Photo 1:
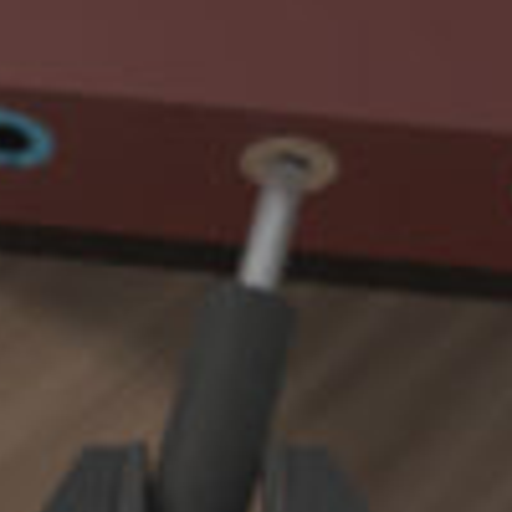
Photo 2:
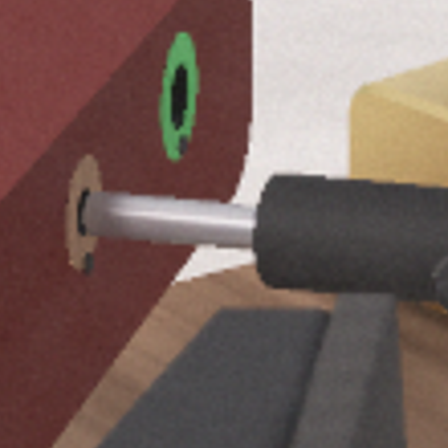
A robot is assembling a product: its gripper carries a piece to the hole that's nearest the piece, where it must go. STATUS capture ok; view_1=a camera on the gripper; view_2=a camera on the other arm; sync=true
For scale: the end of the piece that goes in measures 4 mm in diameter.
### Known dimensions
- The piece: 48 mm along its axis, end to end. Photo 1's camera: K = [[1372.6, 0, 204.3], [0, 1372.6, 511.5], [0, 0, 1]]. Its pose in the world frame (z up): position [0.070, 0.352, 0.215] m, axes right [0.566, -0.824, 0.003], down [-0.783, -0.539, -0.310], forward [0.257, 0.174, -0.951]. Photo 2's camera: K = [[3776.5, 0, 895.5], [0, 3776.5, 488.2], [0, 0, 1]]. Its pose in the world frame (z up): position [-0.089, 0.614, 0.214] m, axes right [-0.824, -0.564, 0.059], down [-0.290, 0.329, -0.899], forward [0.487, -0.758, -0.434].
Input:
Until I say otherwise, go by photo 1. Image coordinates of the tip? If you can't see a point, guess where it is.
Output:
(288, 168)
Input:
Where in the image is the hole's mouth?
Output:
(289, 165)
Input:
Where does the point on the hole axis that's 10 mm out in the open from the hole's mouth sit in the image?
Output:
(281, 247)
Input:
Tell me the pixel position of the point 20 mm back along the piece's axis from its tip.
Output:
(246, 326)
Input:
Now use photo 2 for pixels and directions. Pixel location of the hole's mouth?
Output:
(83, 212)
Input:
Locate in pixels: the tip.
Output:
(87, 213)
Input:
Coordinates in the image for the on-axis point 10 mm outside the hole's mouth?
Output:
(193, 222)
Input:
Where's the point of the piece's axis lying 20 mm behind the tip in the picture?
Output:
(297, 232)
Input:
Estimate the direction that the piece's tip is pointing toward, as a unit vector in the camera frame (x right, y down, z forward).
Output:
[-0.97, -0.10, 0.22]
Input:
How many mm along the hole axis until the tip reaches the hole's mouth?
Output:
0.4 mm
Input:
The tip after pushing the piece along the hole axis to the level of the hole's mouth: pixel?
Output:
(83, 212)
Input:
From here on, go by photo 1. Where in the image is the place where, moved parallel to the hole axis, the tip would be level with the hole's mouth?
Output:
(288, 165)
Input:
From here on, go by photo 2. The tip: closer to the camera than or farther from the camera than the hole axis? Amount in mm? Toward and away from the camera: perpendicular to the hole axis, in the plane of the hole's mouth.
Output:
0.0 mm
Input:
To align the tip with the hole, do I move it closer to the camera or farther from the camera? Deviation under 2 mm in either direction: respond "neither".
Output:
neither
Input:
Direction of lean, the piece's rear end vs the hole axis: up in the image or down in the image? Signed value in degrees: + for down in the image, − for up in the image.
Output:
0
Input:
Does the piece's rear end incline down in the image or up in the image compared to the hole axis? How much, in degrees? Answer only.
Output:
0 degrees
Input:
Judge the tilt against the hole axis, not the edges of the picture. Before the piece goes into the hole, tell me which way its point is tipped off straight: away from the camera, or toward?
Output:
Away
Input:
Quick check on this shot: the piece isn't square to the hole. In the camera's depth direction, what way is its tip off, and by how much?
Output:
Away from the camera, 9°
